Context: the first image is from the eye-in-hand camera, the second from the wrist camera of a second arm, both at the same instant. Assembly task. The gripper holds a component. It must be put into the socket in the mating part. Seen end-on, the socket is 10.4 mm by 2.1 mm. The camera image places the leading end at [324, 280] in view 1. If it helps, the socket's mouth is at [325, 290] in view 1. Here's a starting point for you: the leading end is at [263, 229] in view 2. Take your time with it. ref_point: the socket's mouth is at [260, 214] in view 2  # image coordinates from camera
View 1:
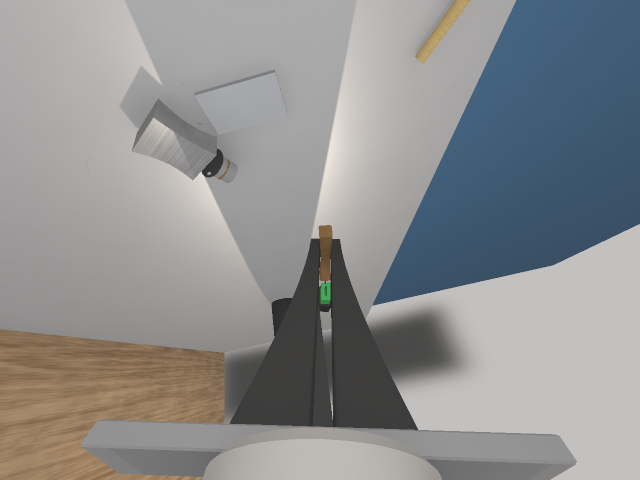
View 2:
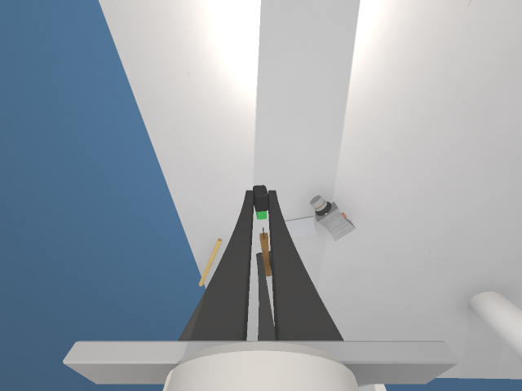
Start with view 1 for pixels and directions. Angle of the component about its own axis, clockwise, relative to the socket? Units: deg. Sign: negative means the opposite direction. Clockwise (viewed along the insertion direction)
-5

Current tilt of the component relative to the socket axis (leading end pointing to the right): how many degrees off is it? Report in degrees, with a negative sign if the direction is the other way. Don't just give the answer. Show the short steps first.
Leading end at [324, 280]
50 mm back along its center line: [325, 241]
If it were straight, that would be at [331, 242]
The difference has a component of 5.7 px to the left
At about 1.59 px/mm, that's 5.7 / 1.59 = 3.6 mm
Its rear end leans asin(3.6 / 50) = 4° that way, so its leading end points to the right
So: +4
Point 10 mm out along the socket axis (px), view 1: [326, 285]
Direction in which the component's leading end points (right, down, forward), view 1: [0.01, 0.62, 0.78]
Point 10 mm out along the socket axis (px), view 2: [260, 223]
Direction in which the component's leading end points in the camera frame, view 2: [-0.08, -0.86, -0.50]
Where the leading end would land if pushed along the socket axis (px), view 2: [263, 213]
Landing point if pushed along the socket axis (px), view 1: [323, 290]
